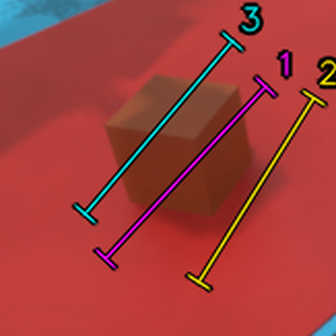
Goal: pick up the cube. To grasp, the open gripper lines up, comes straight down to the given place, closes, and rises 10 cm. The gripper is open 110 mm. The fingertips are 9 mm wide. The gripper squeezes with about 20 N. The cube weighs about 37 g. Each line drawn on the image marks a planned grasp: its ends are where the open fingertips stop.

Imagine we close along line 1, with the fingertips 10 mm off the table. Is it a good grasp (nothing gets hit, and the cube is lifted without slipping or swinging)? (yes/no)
yes
